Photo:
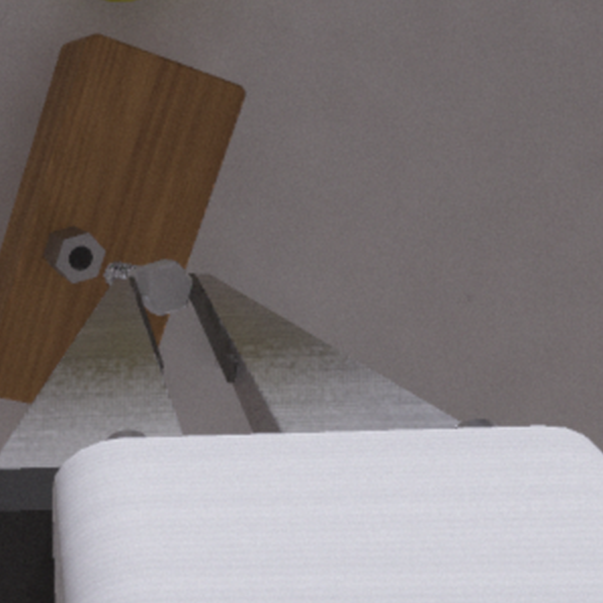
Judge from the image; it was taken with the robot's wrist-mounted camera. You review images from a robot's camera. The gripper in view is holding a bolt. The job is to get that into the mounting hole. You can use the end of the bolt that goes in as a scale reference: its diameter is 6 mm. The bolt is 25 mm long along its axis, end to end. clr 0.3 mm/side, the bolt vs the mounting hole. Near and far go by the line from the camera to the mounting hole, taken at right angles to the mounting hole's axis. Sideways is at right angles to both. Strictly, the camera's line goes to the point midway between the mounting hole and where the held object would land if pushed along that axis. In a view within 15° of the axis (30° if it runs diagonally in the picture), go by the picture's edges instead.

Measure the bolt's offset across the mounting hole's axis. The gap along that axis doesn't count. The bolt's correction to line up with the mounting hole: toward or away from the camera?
Away
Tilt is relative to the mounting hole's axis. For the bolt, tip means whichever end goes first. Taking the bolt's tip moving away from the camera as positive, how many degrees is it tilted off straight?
4°
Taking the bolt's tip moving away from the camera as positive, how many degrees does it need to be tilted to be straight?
-4°
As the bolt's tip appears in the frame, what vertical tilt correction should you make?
Tip tilted up
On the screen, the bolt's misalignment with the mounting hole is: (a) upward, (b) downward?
(a) upward
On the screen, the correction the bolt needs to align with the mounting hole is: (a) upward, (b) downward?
(b) downward
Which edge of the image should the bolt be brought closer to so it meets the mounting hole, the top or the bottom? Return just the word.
bottom
